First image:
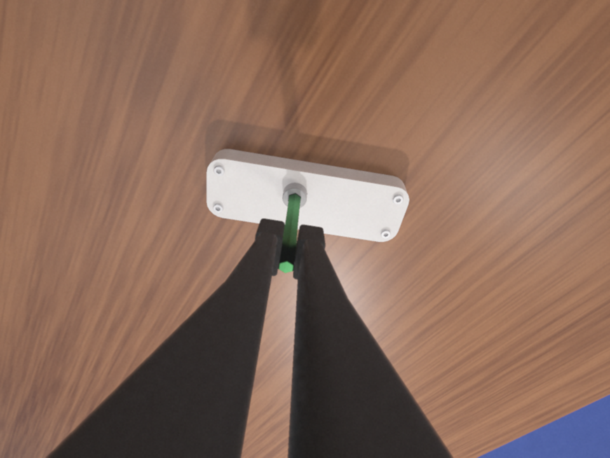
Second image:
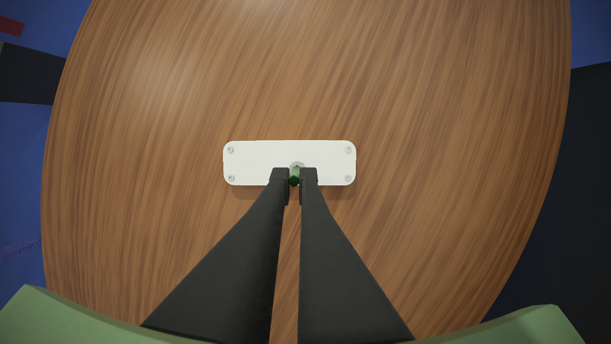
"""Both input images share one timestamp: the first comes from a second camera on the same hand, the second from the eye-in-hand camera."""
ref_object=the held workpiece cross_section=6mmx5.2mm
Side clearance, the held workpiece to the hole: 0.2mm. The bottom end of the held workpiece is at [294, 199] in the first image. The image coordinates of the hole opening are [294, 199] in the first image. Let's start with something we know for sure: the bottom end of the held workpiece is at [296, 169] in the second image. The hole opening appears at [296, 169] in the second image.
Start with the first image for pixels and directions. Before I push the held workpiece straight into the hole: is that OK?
Yes. It's lined up and straight, so push it straight in.
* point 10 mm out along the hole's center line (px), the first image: [293, 211]
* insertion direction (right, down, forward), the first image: [0.04, -0.58, 0.82]
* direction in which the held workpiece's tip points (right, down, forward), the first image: [0.04, -0.58, 0.82]
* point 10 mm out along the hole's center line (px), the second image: [296, 171]
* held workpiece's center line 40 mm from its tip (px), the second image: [294, 179]
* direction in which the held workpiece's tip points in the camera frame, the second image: [0.00, -0.12, 0.99]
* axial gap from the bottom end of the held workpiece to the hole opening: 0.2 mm
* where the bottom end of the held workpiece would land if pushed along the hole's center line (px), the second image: [296, 169]
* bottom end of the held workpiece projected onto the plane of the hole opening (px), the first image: [294, 199]
